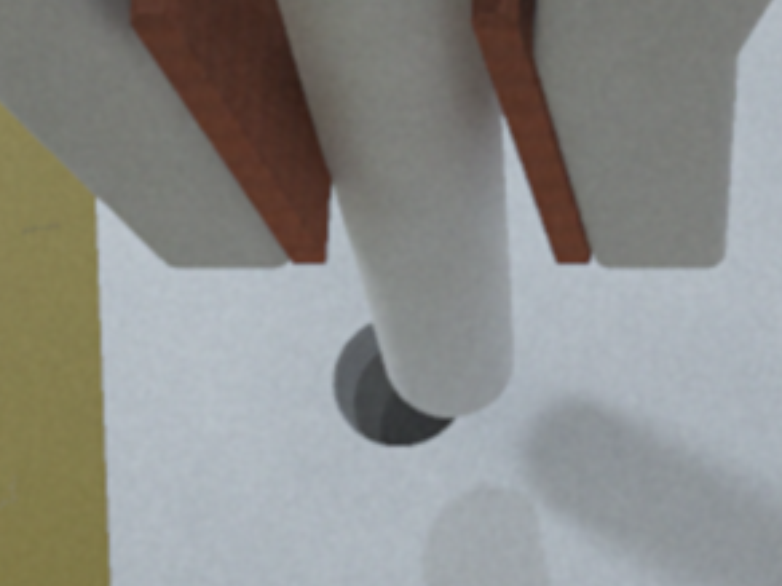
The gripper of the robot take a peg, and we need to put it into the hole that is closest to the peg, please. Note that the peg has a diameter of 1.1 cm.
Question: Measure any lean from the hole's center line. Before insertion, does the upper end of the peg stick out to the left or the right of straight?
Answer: right
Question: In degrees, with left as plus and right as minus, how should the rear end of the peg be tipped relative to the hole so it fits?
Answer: +8.9°
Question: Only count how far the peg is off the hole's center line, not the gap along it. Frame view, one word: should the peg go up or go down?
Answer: up
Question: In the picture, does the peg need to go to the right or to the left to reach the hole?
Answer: It needs to go to the left.
